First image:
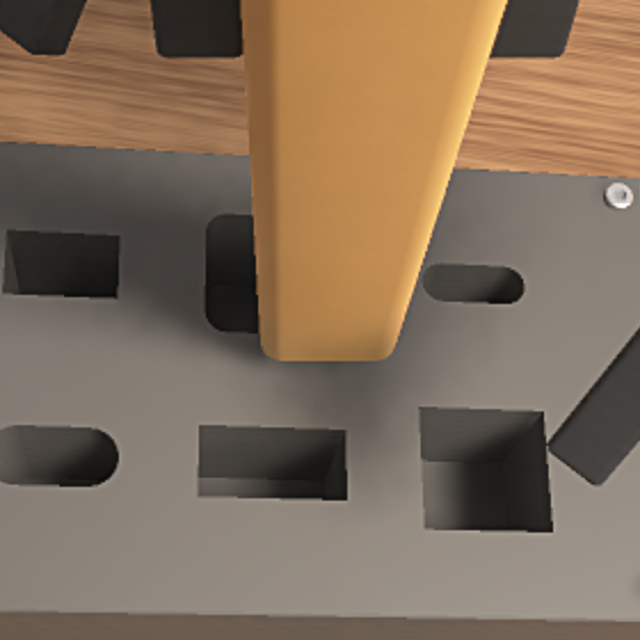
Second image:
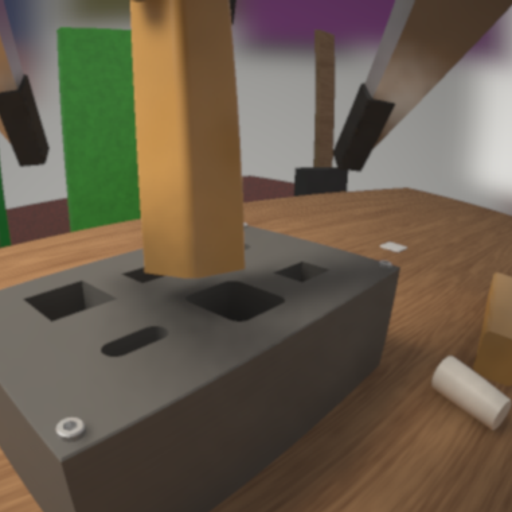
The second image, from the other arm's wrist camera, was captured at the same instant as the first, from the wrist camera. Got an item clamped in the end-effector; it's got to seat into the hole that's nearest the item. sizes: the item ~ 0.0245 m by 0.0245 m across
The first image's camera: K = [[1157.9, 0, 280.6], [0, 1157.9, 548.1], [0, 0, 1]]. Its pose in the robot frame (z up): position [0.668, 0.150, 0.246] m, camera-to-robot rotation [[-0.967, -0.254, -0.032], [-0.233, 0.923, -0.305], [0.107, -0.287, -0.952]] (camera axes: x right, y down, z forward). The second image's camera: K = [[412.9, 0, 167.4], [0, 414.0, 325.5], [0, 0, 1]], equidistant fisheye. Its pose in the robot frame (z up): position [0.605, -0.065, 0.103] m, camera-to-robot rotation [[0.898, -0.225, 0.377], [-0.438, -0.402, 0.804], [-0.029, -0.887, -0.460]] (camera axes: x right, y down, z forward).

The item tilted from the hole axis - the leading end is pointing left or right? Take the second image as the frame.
right
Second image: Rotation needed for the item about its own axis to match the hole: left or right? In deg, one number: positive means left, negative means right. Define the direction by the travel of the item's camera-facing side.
0
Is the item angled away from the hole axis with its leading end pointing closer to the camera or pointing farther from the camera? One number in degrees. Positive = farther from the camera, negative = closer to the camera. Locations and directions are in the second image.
-11
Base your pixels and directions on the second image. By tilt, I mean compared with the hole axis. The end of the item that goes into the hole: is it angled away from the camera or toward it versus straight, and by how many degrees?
Toward the camera, 11°
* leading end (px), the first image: [327, 295]
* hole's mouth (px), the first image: [271, 274]
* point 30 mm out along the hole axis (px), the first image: [289, 181]
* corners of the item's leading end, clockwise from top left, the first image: [260, 231], [394, 231], [395, 360], [260, 360]
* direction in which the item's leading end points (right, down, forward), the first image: [0.00, 0.13, 0.99]
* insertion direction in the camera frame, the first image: [-0.11, 0.29, 0.95]
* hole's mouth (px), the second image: [235, 298]
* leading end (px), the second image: [194, 269]
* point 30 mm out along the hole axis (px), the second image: [238, 206]
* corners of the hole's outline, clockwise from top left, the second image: [179, 298], [232, 278], [290, 299], [239, 324]
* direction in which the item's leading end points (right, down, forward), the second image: [0.05, 0.96, 0.28]
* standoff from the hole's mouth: 9.7 mm
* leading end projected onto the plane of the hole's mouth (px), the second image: [194, 298]
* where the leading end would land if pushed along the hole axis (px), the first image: [320, 320]
